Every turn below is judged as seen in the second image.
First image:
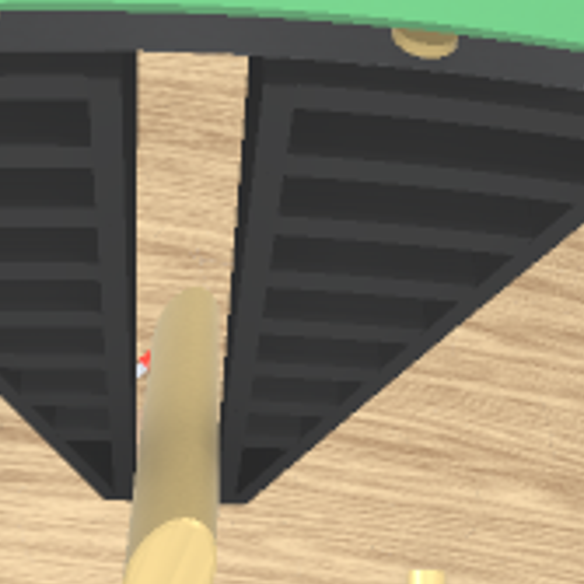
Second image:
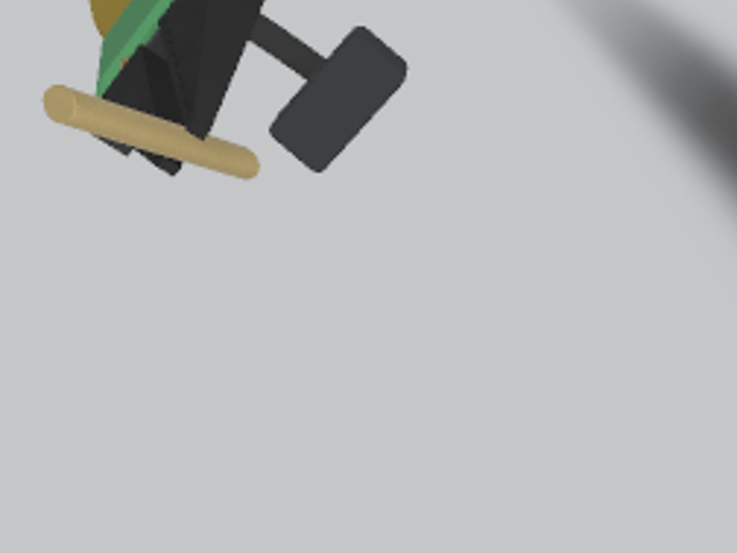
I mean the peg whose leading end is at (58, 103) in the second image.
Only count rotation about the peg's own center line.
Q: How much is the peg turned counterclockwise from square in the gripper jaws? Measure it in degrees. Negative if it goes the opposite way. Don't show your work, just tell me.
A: 19
